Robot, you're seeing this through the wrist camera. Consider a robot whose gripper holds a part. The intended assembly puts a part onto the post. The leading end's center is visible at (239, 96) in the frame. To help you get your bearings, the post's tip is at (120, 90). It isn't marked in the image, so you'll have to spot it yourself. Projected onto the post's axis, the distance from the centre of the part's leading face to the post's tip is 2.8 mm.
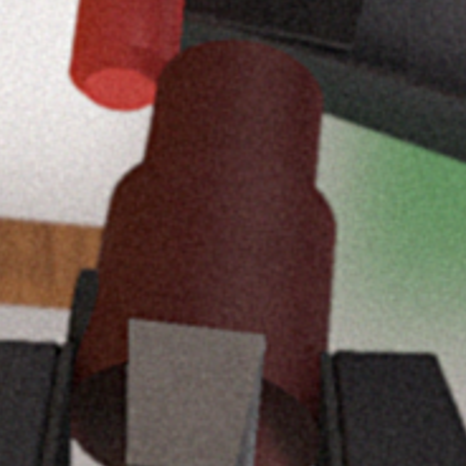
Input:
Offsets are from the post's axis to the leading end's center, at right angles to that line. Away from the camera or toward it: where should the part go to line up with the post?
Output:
Away from it
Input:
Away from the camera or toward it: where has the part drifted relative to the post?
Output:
Toward it
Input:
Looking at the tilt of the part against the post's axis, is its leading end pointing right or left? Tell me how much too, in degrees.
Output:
Right, 4°
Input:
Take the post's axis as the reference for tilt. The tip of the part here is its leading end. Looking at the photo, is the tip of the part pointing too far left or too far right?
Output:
It's pointing too far right.
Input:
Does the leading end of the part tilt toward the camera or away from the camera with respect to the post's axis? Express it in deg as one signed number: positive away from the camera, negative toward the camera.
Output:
7
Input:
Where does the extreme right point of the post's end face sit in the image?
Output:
(157, 93)
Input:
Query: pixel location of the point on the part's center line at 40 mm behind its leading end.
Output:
(193, 423)
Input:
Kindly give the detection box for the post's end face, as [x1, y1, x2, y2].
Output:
[83, 68, 157, 112]
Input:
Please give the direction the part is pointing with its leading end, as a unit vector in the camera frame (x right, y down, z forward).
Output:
[0.12, -0.66, 0.74]
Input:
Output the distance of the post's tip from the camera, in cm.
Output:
18.1 cm
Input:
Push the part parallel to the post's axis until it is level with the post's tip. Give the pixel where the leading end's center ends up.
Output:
(240, 76)
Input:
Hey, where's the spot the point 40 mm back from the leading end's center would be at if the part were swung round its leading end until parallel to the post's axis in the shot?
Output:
(221, 451)
